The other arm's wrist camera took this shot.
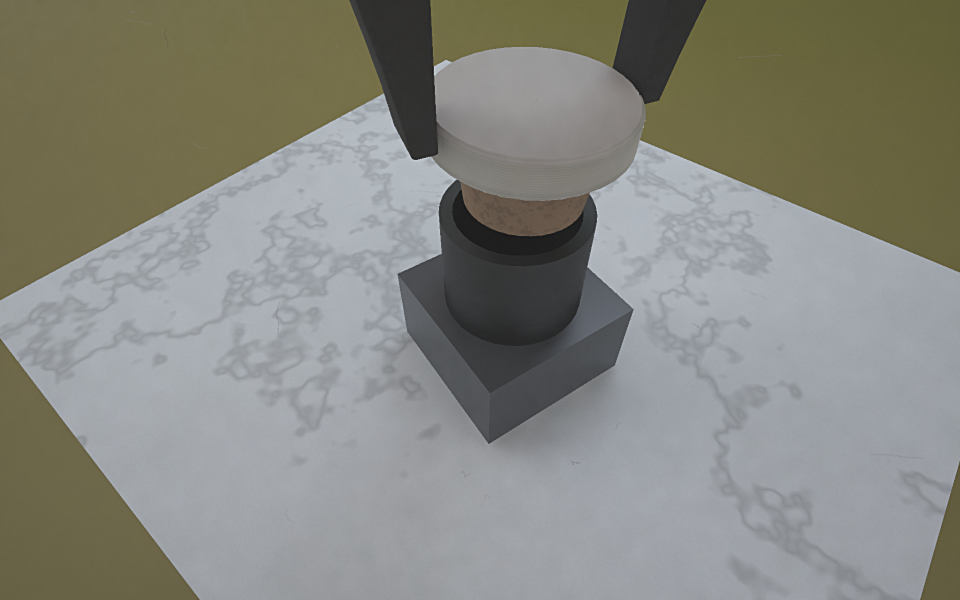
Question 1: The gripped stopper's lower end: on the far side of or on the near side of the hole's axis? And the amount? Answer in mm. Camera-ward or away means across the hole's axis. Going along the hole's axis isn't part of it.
Near side, 2 mm

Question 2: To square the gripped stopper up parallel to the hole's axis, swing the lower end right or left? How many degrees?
Right, 1 deg
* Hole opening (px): (517, 209)
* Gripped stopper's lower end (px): (523, 194)
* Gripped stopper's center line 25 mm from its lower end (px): (533, 100)
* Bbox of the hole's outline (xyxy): [452, 169, 583, 255]
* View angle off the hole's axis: 50 deg
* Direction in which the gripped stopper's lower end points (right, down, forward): [-0.02, 0.65, 0.76]
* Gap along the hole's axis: 7 mm
